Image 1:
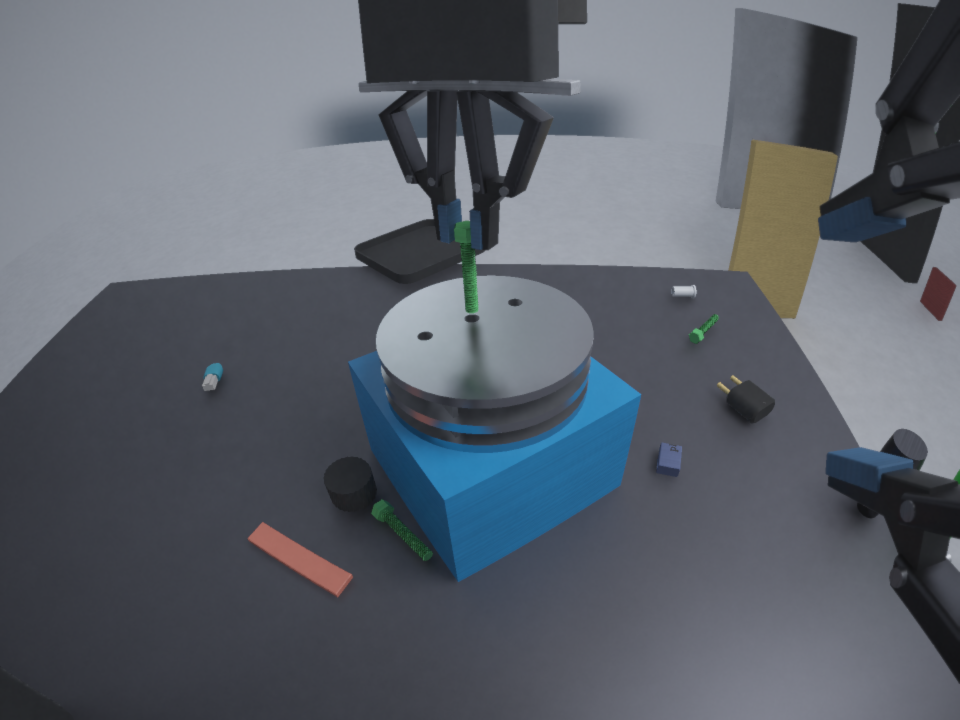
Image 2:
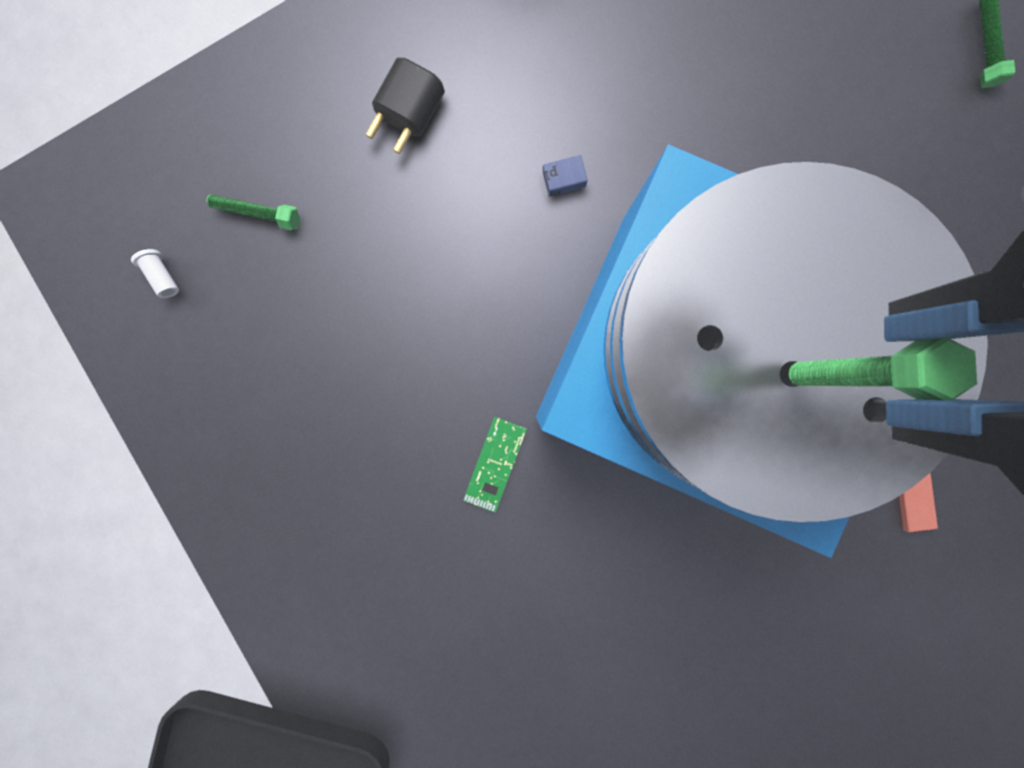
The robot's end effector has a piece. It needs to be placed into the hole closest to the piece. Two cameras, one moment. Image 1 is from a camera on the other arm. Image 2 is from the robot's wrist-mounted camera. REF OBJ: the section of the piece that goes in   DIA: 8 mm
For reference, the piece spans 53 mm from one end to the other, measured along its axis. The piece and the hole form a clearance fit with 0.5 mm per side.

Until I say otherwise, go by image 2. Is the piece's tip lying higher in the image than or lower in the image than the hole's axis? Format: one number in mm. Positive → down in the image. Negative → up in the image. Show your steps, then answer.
Leading end at [800, 373], hole at [792, 374]
Gap along the axis ≈ 5.2 mm
Pushed straight in, it lands at [790, 374]
Its miss has a component of 0.1 px down in the image
Scale that way ≈ 2.92 px/mm
Offset = 0.1 / 2.92 = 0.0 mm
Answer: 0.0
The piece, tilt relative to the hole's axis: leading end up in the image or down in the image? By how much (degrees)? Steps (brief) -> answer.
Leading end at [800, 373]
50 mm back along its center line: [937, 369]
If it were straight, that would be at [937, 368]
The difference has a component of 1.6 px down in the image
At about 4.5 px/mm, that's 1.6 / 4.5 = 0.4 mm
Its tail end leans asin(0.4 / 50) = 0° that way
Answer: 0°
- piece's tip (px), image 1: [472, 310]
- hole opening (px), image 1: [471, 318]
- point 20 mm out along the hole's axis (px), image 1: [470, 288]
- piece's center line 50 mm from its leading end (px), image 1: [466, 230]
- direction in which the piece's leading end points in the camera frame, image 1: [0.05, 0.80, 0.60]
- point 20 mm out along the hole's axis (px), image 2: [832, 372]
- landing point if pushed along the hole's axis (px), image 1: [472, 317]
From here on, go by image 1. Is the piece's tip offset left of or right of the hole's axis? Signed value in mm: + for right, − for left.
0.3
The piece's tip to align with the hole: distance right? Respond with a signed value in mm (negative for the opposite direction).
-0.3
